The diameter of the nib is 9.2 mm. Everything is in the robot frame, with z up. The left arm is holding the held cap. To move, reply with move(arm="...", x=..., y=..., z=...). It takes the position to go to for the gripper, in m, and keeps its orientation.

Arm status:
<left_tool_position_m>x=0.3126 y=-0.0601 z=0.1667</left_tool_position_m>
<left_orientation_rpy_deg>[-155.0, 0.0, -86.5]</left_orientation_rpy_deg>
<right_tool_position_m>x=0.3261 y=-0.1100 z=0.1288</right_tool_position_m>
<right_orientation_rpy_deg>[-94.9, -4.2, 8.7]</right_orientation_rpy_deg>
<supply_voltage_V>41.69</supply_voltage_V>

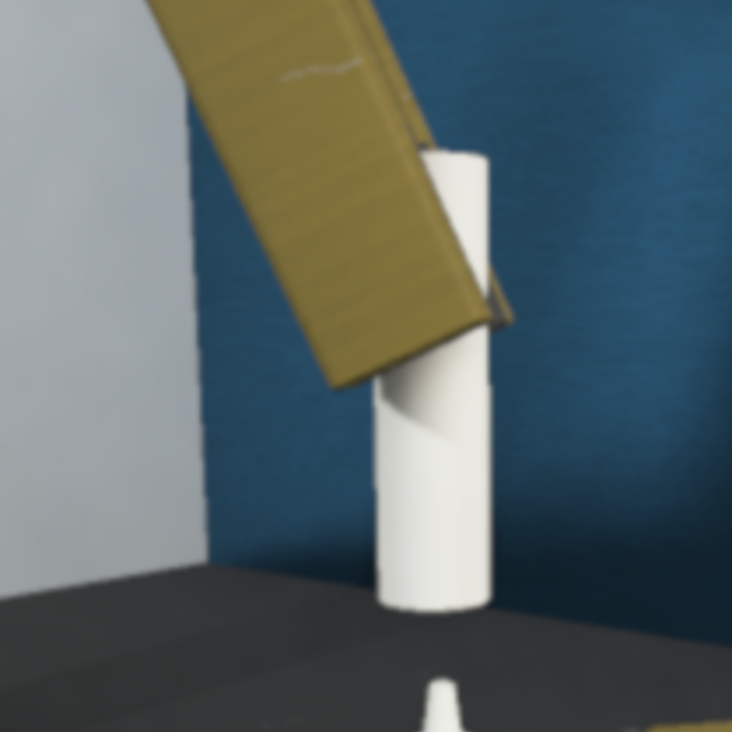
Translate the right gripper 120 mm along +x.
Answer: move(arm="right", x=0.4461, y=-0.1100, z=0.1288)
